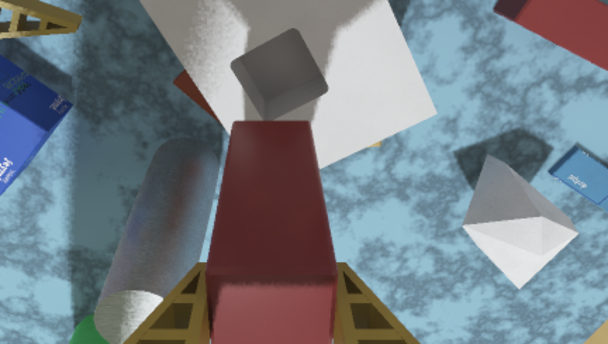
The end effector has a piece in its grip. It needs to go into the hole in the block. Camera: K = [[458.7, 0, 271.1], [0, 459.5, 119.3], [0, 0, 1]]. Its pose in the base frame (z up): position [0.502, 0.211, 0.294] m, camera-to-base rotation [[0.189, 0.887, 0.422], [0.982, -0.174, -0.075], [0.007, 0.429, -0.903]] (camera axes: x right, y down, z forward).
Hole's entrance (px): [280, 77]
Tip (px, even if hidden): [271, 154]
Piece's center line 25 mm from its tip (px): [271, 194]
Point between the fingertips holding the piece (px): [271, 280]
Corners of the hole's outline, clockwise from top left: [227, 63], [296, 25], [331, 90], [265, 124]
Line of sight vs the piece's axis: 29°
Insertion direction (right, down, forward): [-0.01, -0.43, 0.90]
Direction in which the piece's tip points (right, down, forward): [0.00, -0.42, 0.91]
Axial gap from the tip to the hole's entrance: 23.1 mm
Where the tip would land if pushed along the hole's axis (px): [271, 125]

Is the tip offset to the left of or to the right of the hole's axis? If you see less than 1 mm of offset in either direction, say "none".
Left

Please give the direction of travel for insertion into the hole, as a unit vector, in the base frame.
[0.00, 0.00, -1.00]

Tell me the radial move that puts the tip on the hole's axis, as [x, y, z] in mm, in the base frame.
[-19.0, 7.1, 0.0]

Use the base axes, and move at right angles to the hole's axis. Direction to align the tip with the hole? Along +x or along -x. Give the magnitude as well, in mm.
-x, 19.0 mm

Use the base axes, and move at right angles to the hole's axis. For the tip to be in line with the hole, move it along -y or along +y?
+y

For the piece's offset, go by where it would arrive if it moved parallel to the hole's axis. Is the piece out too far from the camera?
Yes

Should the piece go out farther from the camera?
No

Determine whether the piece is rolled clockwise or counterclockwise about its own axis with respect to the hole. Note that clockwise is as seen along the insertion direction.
Clockwise

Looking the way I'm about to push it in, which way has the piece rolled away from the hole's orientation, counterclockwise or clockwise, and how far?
Clockwise, 29°.

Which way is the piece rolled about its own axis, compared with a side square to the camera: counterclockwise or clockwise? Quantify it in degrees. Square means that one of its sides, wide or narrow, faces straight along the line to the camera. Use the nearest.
0°

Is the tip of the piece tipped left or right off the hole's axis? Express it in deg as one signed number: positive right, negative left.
0
